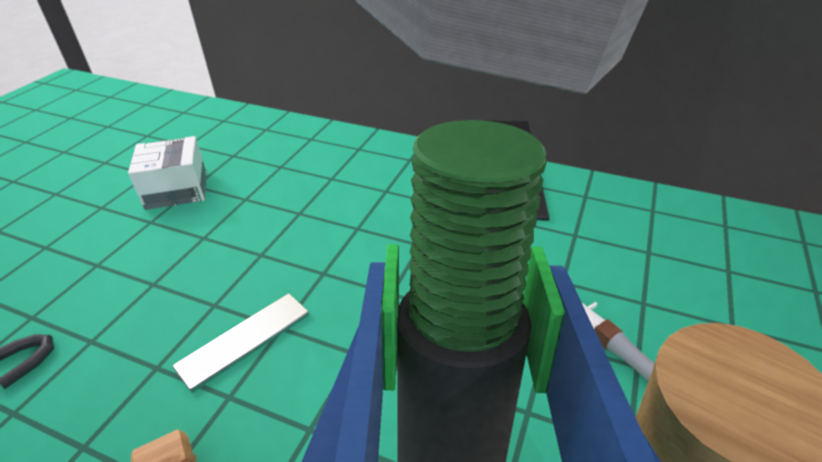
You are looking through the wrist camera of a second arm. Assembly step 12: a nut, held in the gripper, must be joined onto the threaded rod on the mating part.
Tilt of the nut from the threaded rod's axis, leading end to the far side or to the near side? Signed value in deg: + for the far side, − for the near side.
+3
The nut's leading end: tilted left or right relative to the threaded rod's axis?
Left
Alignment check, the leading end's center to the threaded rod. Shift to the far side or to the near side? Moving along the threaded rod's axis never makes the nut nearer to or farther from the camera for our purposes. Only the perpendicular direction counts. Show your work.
Leading end at [491, 32], threaded rod at [479, 144]
Gap along the axis ≈ 14.9 mm
Pushed straight on, it lands at [481, 135]
Its miss has a component of 8.4 px to the far side
Scale that way ≈ 2.77 px/mm
Offset = 8.4 / 2.77 = 3.0 mm
=> Near side
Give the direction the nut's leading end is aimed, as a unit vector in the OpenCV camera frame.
[-0.21, 0.78, 0.60]
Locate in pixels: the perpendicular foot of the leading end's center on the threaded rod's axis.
[488, 38]
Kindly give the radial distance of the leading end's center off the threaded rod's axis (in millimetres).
3.0 mm
